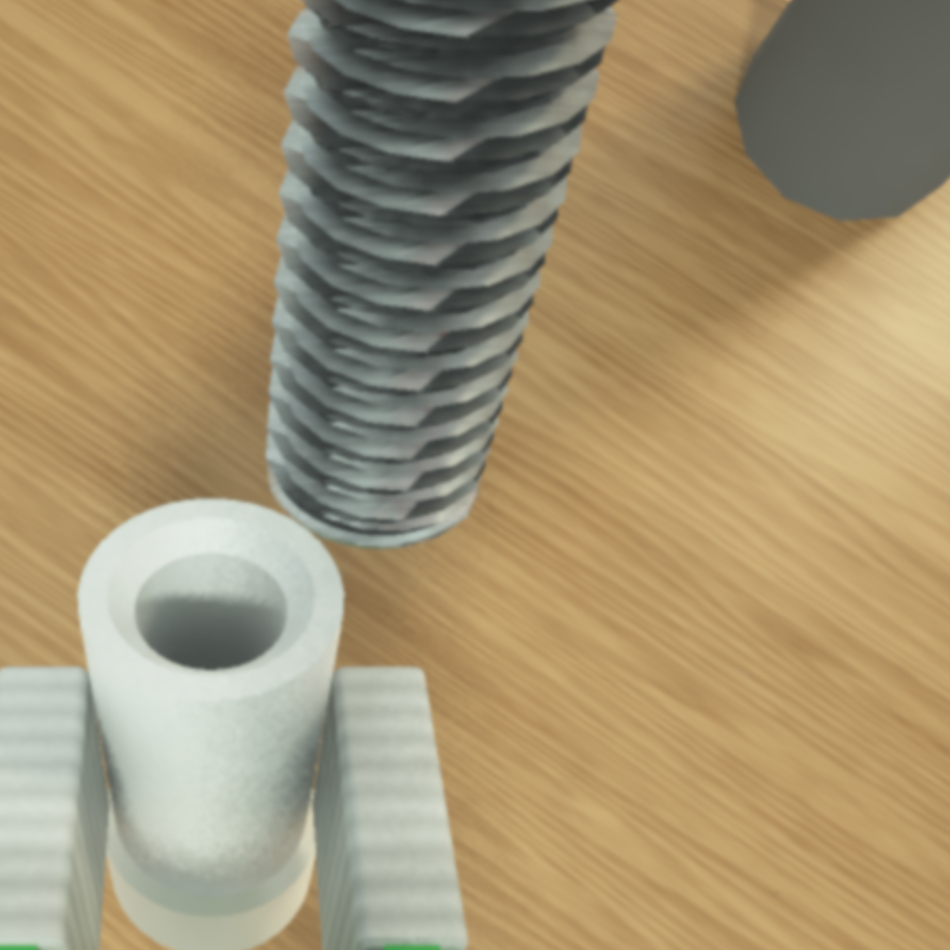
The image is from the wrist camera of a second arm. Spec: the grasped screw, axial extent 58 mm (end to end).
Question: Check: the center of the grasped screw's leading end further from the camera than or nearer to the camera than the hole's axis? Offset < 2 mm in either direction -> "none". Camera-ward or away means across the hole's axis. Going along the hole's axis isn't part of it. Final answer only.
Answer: Nearer
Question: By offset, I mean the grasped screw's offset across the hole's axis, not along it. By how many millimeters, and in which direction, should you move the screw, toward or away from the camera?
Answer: 9.4 mm away from the camera
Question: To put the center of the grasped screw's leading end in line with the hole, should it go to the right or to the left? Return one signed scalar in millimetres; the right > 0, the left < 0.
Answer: -9.8
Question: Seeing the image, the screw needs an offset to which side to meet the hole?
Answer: The left
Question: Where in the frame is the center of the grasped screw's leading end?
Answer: [370, 477]
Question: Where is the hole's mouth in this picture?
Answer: [210, 592]
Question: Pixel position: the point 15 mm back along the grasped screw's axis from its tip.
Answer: [417, 206]
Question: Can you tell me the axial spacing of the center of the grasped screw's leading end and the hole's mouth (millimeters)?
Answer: 21.0
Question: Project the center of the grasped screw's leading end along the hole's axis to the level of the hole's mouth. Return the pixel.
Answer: [331, 698]
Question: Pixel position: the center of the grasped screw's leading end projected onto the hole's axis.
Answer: [210, 361]
